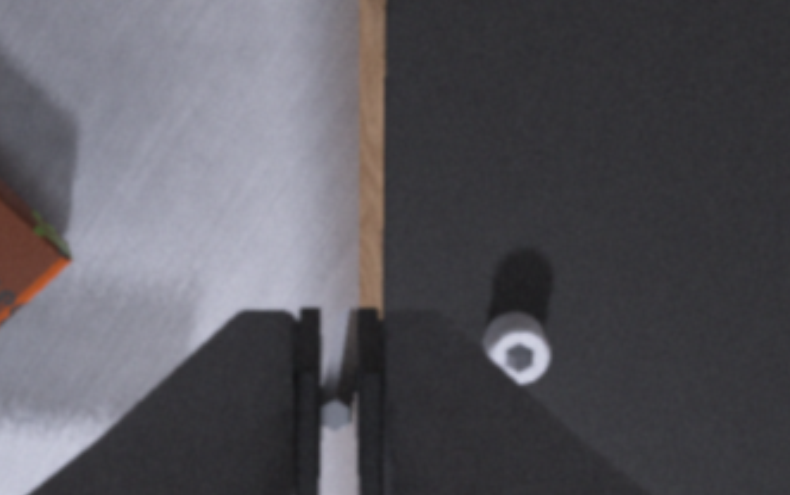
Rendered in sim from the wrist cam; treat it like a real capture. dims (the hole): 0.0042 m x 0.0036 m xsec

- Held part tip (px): (349, 320)
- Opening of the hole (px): (519, 357)
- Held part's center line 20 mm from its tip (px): (340, 378)
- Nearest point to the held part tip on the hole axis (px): (528, 384)
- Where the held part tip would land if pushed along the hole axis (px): (349, 296)
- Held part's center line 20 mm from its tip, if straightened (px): (351, 402)
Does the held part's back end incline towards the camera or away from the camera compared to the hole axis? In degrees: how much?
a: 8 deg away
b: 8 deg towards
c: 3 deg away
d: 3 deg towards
b
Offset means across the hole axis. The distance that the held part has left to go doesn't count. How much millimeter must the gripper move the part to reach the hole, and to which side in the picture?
19.7 mm to the right
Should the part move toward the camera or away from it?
away
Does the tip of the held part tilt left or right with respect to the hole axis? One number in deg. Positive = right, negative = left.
2
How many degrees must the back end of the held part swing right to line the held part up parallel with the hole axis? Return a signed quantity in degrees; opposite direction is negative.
2
